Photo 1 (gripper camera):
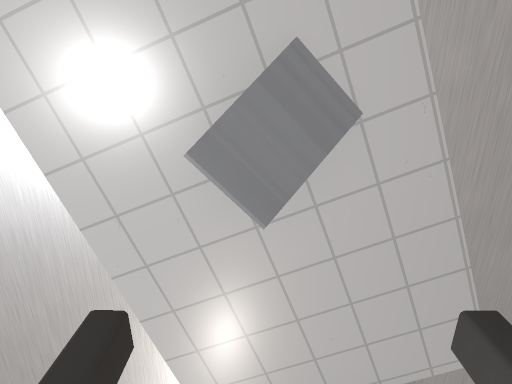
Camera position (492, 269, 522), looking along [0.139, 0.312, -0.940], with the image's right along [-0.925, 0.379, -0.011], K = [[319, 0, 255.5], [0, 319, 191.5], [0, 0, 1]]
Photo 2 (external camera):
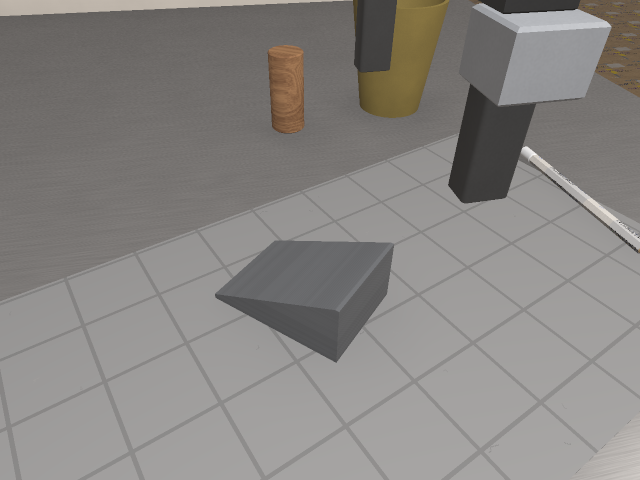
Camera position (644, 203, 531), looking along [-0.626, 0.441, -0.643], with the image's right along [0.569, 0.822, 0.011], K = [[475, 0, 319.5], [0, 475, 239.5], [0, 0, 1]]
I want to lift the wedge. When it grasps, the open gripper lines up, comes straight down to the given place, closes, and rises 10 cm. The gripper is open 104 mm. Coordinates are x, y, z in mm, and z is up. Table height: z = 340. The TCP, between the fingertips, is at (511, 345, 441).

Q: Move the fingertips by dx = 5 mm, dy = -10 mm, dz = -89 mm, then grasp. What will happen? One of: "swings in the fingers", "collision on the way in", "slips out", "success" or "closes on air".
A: slips out
